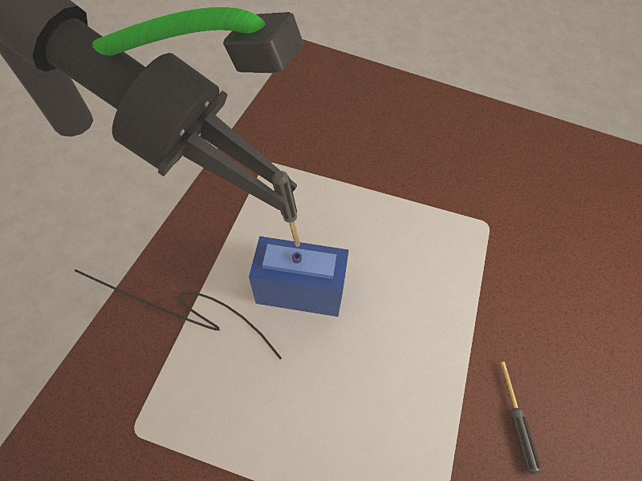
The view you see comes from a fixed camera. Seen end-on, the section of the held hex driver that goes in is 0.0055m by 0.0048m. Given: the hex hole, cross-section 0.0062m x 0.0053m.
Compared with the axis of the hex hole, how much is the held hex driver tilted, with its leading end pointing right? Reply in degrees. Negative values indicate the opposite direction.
6
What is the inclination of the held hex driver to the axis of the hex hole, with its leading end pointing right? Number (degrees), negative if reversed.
6
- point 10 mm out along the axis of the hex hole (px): (296, 251)
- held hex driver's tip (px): (297, 244)
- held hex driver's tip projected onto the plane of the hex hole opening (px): (298, 255)
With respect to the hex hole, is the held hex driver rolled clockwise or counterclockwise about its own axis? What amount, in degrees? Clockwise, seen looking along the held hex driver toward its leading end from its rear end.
Can't tell exactly from this view: somewhere between 32° clockwise and 20° counterclockwise. A closer look or another angle would help.
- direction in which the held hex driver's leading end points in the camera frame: [0.08, 0.49, 0.87]
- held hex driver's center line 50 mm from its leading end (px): (290, 219)
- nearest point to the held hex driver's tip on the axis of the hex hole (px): (296, 245)
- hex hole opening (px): (297, 256)
